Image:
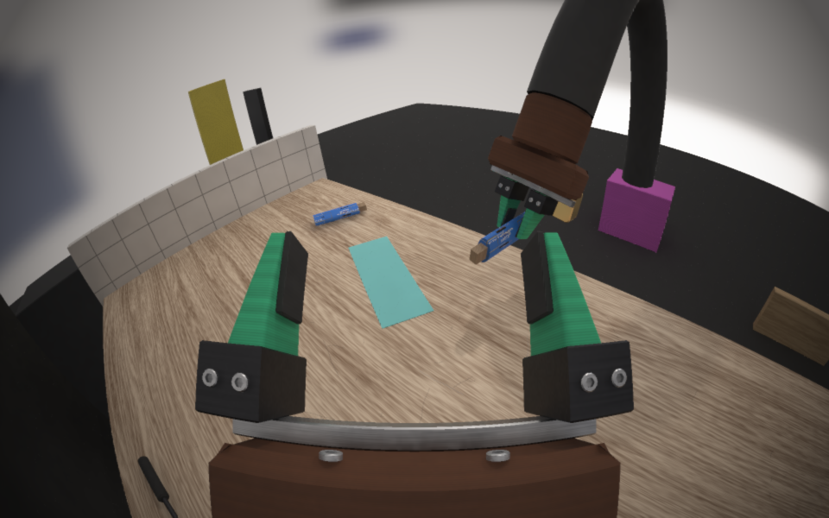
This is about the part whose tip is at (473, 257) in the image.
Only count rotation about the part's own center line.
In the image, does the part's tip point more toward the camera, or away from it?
Toward
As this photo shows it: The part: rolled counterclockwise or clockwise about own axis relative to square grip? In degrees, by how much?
5° clockwise
